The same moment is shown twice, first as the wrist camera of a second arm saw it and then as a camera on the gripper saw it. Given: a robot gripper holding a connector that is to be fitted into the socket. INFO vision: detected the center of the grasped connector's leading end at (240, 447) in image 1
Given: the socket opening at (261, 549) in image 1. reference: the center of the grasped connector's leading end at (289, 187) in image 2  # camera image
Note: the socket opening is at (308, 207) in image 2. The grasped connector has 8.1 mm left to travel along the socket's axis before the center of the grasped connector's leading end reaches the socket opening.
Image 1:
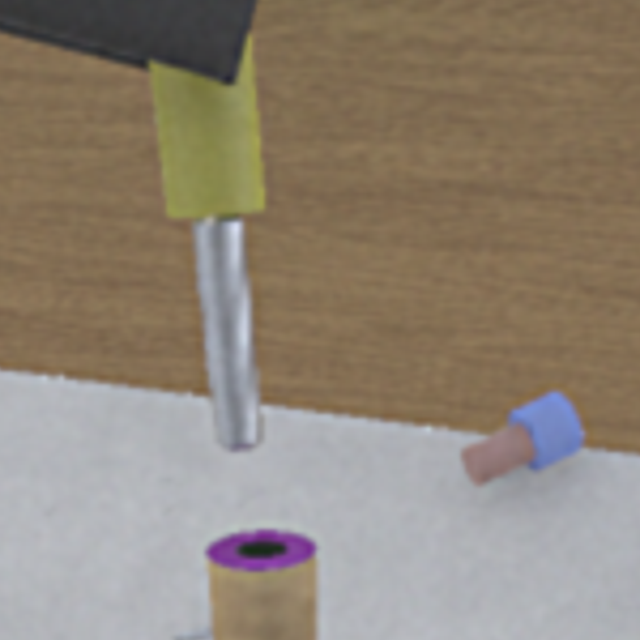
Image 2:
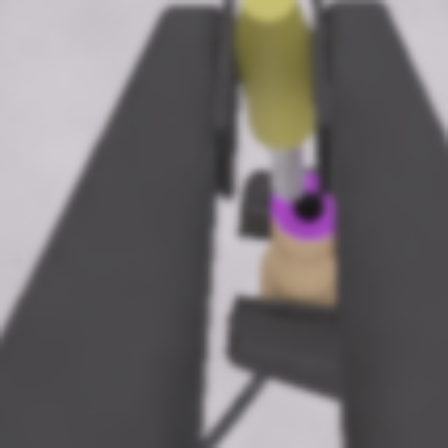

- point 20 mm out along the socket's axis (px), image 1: (249, 304)
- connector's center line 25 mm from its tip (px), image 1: (206, 111)
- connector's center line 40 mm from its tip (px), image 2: (270, 12)
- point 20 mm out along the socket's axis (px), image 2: (315, 130)
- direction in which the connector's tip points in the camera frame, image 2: [0.03, 0.49, 0.87]
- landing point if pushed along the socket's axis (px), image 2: (287, 216)
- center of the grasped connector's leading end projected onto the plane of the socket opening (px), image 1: (245, 539)
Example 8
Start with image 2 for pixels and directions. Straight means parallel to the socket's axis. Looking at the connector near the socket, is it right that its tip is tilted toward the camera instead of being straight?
No
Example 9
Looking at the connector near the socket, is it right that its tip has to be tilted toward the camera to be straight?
Yes
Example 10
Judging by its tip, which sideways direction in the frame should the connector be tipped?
Left
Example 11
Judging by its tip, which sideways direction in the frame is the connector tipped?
Right
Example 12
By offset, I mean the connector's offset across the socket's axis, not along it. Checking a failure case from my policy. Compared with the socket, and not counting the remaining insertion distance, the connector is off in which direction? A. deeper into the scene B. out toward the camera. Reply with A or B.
B
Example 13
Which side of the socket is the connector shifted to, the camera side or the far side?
The camera side, 1.5 mm.
